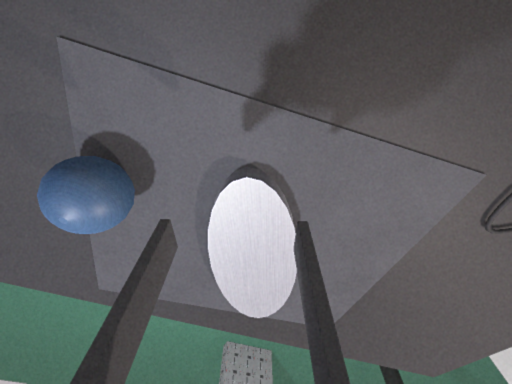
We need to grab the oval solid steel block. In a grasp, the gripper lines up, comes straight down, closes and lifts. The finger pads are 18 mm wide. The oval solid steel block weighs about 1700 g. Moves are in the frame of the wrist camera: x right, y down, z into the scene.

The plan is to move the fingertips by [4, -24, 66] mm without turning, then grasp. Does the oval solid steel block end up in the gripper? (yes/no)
no

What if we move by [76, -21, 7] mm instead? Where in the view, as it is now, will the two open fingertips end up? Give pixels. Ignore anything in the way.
[337, 186] and [449, 187]

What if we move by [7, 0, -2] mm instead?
[189, 234] and [312, 236]
